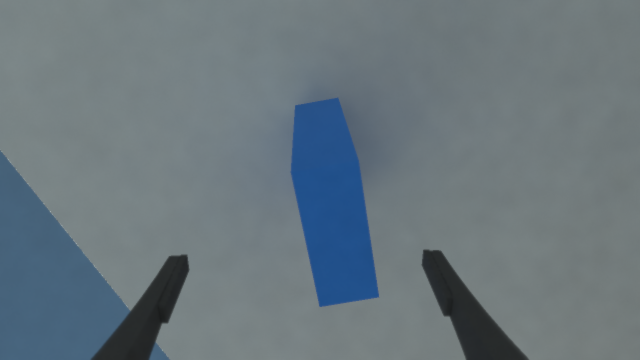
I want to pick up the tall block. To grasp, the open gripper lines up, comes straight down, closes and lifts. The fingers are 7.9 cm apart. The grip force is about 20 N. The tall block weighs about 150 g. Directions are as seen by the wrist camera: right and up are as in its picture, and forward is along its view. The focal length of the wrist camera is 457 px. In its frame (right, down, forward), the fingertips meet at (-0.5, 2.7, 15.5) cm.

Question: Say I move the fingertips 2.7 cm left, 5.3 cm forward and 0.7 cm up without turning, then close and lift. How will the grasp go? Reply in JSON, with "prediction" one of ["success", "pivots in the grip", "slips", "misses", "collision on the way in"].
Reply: {"prediction": "collision on the way in"}
